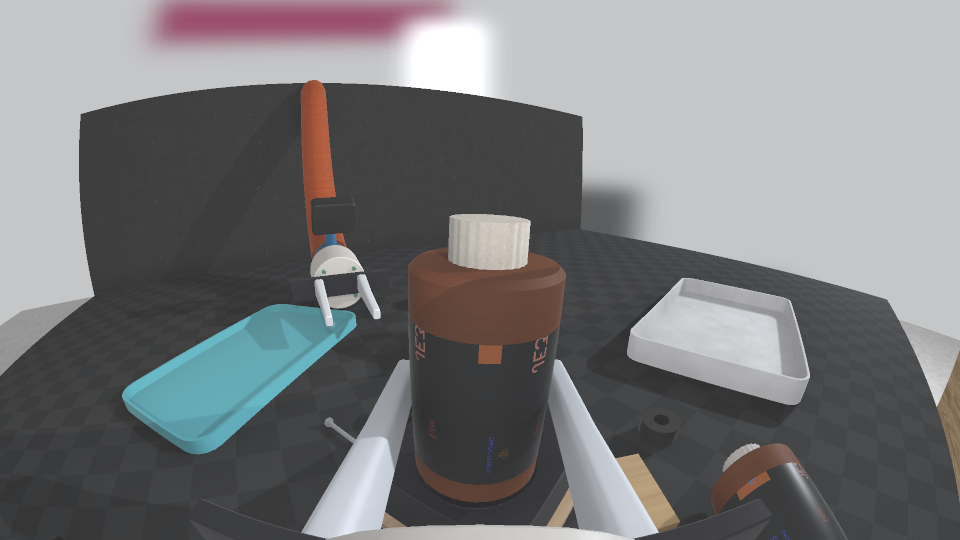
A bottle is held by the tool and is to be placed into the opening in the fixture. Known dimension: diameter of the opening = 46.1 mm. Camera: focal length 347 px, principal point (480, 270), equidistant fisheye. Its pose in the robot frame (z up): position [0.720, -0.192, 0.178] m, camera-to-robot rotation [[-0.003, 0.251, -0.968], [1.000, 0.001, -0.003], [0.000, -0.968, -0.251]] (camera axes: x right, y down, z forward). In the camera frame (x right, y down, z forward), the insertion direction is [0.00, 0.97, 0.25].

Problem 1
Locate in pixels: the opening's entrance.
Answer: (476, 462)

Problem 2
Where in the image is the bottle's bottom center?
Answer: (475, 460)

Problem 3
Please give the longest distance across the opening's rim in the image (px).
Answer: 111 px

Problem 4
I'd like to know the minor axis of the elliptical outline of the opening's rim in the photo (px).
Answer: 76 px

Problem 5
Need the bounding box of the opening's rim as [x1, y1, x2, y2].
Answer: [421, 428, 531, 504]

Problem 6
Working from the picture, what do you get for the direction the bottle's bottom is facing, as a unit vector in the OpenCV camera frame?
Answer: [-0.05, 0.97, 0.25]

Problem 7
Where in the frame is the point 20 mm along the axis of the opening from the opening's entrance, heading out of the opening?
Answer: (476, 427)

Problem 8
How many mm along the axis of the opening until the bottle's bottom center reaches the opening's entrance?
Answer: 10.1 mm

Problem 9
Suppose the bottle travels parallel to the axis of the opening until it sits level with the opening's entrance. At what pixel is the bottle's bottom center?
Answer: (475, 477)

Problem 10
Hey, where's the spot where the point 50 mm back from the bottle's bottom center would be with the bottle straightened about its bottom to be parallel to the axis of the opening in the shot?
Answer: (474, 346)

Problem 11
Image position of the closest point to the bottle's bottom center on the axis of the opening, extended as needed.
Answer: (476, 445)

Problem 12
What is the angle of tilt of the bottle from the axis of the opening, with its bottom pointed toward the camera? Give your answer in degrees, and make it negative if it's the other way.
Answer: 0

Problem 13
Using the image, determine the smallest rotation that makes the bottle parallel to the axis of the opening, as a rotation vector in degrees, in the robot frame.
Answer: [3, 0, 0]

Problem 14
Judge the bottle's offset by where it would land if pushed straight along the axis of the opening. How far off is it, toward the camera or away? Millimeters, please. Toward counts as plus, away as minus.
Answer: +8.4 mm

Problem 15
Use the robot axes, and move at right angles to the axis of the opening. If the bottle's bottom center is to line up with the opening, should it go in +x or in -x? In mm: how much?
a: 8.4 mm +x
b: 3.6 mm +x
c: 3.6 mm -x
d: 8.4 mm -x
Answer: d

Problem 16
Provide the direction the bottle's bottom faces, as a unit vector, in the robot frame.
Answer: [0.00, -0.05, -1.00]

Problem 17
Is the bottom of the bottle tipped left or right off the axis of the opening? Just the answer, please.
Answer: left

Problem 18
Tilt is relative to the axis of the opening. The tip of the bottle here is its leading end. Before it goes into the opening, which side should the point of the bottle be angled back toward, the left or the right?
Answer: It should be angled back toward the right.

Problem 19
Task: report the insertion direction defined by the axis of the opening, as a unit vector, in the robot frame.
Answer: [0.00, 0.00, -1.00]
